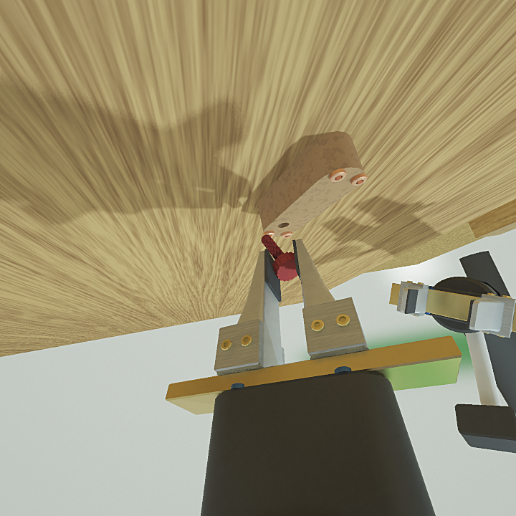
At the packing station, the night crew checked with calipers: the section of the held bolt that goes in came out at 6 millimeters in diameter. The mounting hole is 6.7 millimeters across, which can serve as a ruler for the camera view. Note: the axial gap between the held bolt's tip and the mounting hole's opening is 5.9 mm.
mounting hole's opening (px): [283, 225]
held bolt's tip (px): [265, 238]
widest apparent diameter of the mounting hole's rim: 12 px
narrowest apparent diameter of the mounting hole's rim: 5 px
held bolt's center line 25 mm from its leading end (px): [286, 264]
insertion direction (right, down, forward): [-0.19, -0.94, 0.29]
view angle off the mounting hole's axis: 67.2 degrees
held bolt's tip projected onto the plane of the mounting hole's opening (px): [263, 229]

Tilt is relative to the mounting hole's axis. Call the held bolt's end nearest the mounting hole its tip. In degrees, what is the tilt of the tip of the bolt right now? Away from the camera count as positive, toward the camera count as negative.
+29.7°

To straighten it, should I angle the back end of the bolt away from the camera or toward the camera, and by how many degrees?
Away from the camera, 29.7 degrees

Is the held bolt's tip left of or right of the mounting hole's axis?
left
